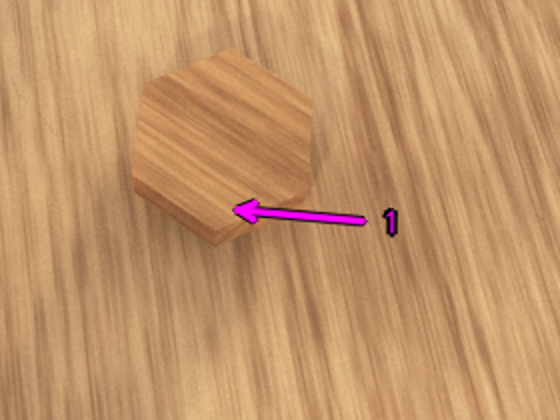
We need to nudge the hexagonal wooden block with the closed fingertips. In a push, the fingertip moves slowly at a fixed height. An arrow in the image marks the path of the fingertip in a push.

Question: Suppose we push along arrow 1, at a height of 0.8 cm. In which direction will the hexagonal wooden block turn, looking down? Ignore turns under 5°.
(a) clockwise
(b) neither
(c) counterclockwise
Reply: a
